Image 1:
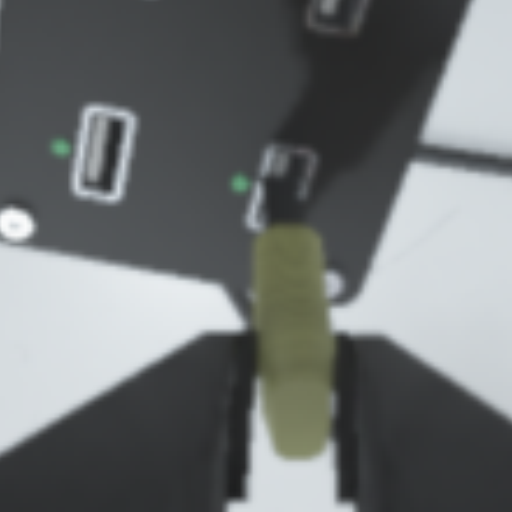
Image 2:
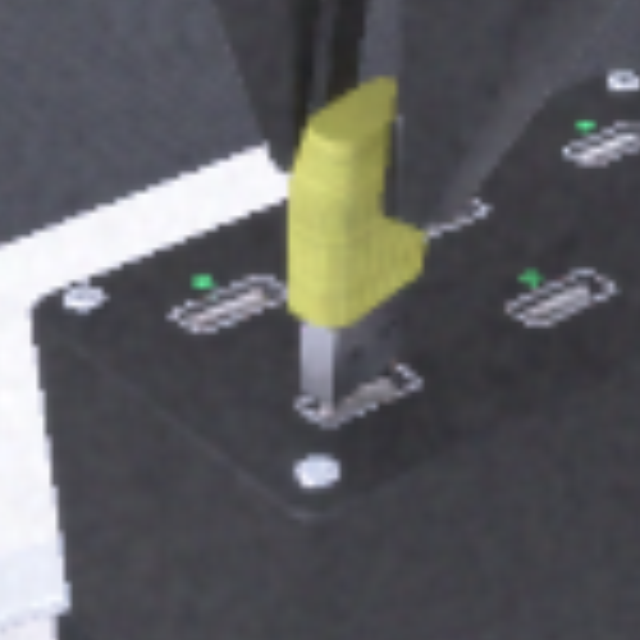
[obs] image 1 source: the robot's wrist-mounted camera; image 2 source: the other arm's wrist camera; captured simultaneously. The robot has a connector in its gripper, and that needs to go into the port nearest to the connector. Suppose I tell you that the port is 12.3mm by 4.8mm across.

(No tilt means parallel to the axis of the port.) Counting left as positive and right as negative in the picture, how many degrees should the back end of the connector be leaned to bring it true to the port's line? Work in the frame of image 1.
5.6°
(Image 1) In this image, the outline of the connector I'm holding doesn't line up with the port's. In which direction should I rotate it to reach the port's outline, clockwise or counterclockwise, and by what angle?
Clockwise, 12.7°.
